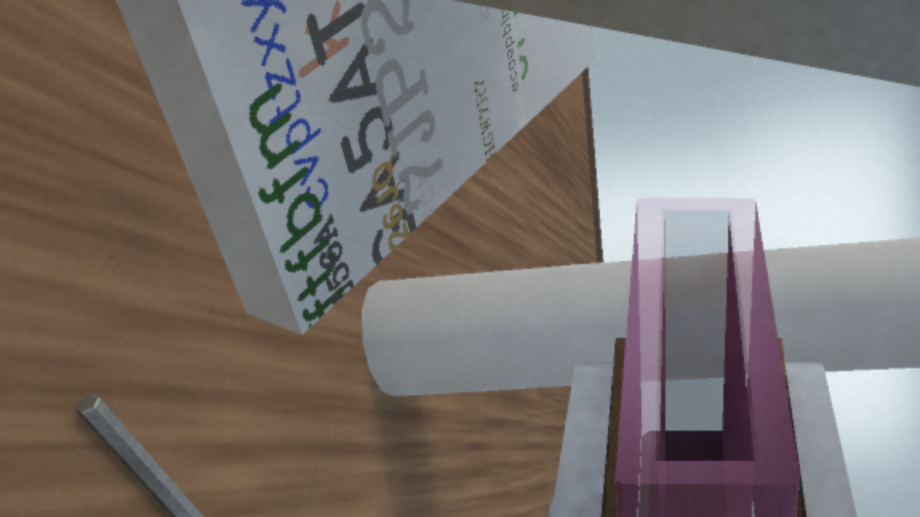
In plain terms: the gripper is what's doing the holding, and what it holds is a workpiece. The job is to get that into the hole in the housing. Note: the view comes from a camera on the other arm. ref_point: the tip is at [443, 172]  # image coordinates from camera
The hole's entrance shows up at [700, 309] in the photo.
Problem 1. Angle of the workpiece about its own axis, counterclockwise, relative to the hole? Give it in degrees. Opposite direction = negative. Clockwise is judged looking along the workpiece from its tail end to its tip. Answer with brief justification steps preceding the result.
Across its tip, its midline runs from [418, 163] to [469, 180]
Matched to the hole, that would run from [412, 172] to [474, 171]
So it's rolled about 27° clockwise
=> -27

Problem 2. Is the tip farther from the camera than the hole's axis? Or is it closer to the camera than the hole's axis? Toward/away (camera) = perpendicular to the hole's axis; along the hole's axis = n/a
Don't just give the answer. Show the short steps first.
Tip at [443, 172], hole at [700, 309]
Gap along the axis ≈ 11.0 mm
Pushed straight in, it lands at [457, 280]
Its miss has a component of 40.6 px farther from the camera
Scale that way ≈ 4.77 px/mm
Offset = 40.6 / 4.77 = 8.5 mm
=> farther

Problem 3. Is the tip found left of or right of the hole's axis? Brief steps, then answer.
Tip at [443, 172], hole at [700, 309]
Gap along the axis ≈ 11.0 mm
Pushed straight in, it lands at [457, 280]
Its miss has a component of 241.1 px left
Scale that way ≈ 10.48 px/mm
Offset = 241.1 / 10.48 = 23.0 mm
=> left

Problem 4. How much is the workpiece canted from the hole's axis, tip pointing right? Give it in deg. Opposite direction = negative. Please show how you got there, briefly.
Tip at [443, 172]
10 mm back along its center line: [423, 72]
If it were straight, that would be at [428, 60]
The difference has a component of 3.6 px left
At about 11.81 px/mm, that's 3.6 / 11.81 = 0.3 mm
Its tail end leans asin(0.3 / 10) = 2° that way, so its tip points right
=> 2

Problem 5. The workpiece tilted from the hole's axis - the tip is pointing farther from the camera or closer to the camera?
farther

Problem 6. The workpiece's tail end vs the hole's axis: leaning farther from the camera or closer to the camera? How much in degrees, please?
closer, 14°

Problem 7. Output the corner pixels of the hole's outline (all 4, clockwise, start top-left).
[664, 208], [728, 208], [754, 458], [659, 458]

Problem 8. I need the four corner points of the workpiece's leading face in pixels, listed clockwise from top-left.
[247, 314], [548, 48], [595, 61], [302, 336]
